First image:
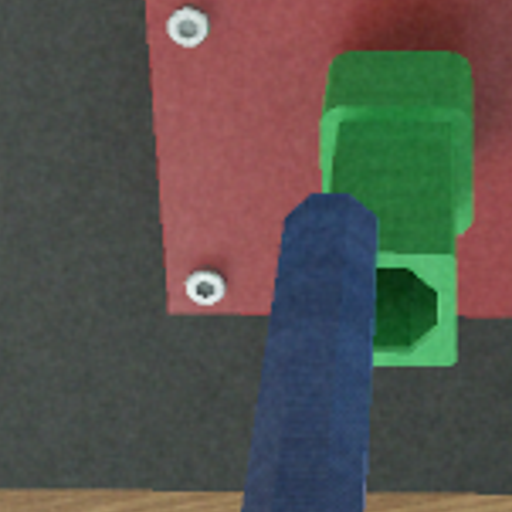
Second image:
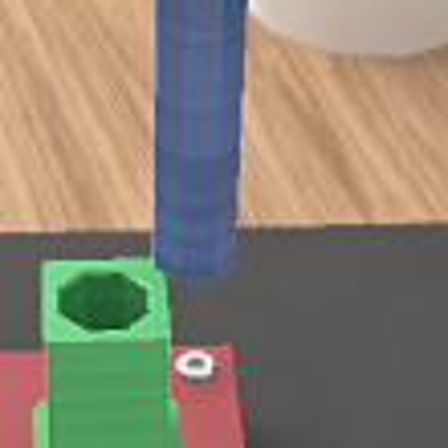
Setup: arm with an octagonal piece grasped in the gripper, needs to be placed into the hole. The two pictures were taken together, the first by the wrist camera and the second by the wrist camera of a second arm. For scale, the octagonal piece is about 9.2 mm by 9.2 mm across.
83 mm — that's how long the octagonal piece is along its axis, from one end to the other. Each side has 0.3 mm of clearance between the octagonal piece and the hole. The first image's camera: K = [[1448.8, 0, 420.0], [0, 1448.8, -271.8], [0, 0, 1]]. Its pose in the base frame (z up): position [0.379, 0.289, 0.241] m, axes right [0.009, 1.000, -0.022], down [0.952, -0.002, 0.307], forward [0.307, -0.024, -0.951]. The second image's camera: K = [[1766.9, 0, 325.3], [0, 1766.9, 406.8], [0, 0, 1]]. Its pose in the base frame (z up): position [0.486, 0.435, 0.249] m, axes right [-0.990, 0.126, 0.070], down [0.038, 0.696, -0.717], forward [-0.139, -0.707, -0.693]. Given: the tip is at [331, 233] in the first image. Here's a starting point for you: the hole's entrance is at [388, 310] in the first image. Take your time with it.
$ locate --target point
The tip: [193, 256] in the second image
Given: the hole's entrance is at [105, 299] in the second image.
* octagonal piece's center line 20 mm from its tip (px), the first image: [317, 380]
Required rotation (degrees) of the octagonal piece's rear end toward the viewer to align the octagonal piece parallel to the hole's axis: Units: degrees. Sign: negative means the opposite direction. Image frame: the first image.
0
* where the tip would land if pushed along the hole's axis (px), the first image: [332, 224]
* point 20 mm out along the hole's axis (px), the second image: [101, 155]
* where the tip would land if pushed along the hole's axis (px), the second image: [193, 265]
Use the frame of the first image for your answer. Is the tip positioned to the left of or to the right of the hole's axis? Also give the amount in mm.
6.5 mm left
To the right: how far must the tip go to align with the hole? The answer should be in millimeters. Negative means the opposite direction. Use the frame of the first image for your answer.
6.5
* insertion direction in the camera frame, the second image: [-0.07, 0.72, 0.69]
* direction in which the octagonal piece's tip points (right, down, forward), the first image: [0.00, -0.31, 0.95]
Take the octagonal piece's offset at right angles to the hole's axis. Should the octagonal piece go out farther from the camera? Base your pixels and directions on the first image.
Yes
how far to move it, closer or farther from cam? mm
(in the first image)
farther, 9.8 mm
